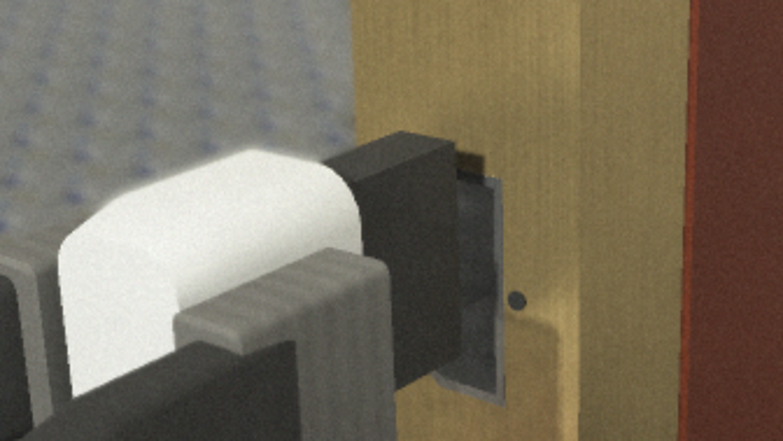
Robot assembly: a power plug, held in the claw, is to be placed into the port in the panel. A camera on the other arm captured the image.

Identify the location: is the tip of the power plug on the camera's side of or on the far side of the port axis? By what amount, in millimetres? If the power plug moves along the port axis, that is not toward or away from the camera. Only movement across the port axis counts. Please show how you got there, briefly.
Leading end at (415, 238), port at (449, 281)
Gap along the axis ≈ 4.8 mm
Pushed straight in, it lands at (445, 225)
Its miss has a component of 20.2 px towards the camera
Scale that way ≈ 7.21 px/mm
Offset = 20.2 / 7.21 = 2.8 mm
Answer: 2.8 mm to the camera's side
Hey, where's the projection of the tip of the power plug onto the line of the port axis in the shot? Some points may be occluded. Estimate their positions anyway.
(420, 295)
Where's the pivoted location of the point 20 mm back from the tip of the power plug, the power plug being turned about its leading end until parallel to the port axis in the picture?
(274, 303)
